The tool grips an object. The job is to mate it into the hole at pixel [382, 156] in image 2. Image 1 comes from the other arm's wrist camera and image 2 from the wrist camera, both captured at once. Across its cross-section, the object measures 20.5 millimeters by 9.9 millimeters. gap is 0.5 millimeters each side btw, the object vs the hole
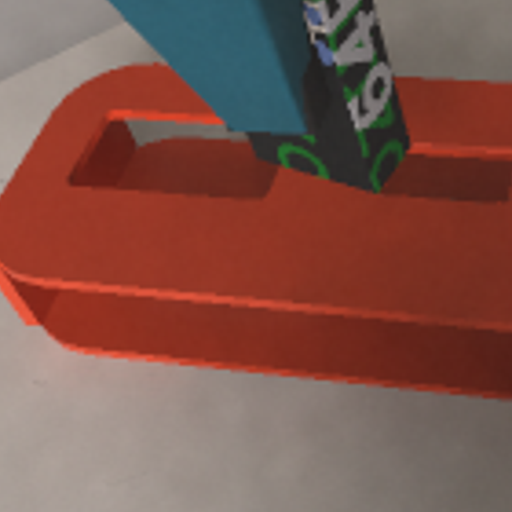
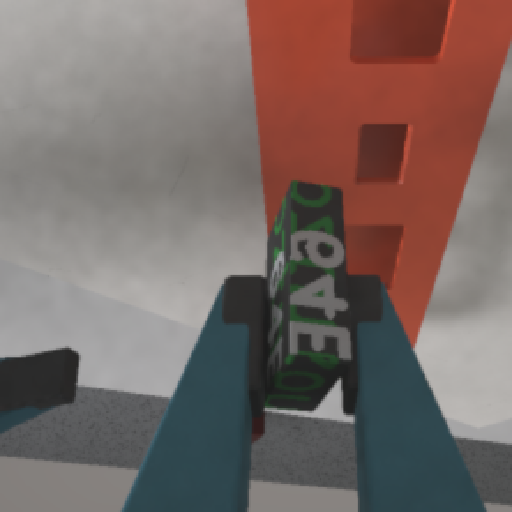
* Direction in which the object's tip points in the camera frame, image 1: [0.12, 0.66, 0.74]
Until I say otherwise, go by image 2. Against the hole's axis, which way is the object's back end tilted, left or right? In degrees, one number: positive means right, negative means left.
1
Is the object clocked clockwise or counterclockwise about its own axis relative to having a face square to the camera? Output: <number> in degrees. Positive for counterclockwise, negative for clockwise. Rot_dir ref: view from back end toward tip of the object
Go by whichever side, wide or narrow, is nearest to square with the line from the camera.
-16
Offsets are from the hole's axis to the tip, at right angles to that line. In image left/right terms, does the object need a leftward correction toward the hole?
No
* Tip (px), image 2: [302, 214]
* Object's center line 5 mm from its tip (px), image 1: [325, 128]
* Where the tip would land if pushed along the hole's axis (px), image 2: [303, 129]
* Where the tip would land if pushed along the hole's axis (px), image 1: [364, 254]
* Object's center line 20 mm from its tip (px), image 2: [303, 308]
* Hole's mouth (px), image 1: [448, 171]
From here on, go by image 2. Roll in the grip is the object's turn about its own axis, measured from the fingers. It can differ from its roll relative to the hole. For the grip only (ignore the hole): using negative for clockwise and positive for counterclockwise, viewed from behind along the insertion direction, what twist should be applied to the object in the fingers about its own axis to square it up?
16°
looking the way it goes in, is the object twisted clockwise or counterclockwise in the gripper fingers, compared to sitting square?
clockwise
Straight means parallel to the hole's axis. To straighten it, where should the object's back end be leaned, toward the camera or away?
It should be leaned away from the camera.
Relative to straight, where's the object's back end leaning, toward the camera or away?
It's leaning toward the camera.
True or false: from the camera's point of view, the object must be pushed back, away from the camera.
True
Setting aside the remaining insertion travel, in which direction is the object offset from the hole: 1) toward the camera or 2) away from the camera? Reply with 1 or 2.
1
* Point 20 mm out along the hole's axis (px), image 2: [390, 228]
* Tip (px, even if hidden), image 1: [334, 154]
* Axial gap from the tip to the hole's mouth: 23 mm
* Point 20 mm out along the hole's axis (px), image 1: [431, 82]
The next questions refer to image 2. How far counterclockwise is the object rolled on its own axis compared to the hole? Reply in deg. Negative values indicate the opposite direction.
-16
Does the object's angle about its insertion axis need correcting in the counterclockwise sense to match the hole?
Yes.
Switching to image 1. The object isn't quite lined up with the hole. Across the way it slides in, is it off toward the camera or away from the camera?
toward
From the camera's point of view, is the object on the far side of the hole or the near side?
The near side
